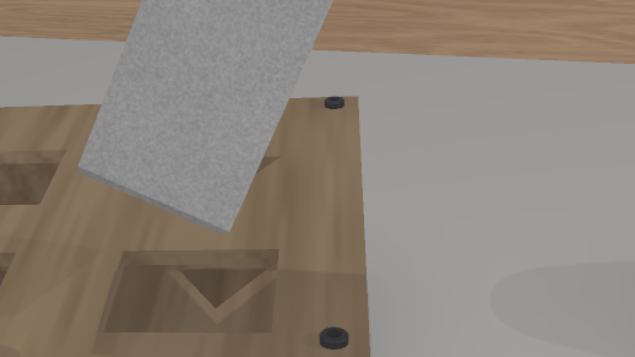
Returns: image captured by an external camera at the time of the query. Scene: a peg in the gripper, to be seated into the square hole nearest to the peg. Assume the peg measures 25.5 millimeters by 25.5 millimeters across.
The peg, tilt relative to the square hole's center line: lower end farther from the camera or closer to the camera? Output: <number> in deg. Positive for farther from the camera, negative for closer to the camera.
-9
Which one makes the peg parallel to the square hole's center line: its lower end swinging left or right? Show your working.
Lower end at [160, 188]
30 mm back along its center line: [233, 14]
If it were straight, that would be at [145, 7]
The difference has a component of 88.1 px right
At about 6.53 px/mm, that's 88.1 / 6.53 = 13.5 mm
Its top leans asin(13.5 / 30) = 27° that way, so its lower end points left
Answer: Right
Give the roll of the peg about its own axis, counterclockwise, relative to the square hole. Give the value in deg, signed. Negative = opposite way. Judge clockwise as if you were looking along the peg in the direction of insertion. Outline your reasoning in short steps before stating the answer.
Across its lower end, its midline runs from [96, 160] to [225, 216]
Matched to the square hole, that would run from [96, 161] to [225, 216]
So it's rolled about 2° clockwise
Answer: -2
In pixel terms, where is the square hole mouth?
[192, 288]
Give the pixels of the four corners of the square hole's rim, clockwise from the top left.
[123, 250], [278, 249], [271, 332], [96, 332]
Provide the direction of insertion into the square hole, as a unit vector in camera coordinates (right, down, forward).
[0.09, 0.85, 0.52]
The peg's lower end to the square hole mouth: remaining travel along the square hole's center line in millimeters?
19.0 mm
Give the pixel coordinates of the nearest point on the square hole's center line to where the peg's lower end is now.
[185, 188]
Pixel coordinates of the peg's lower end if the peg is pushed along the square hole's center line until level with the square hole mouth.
[169, 289]
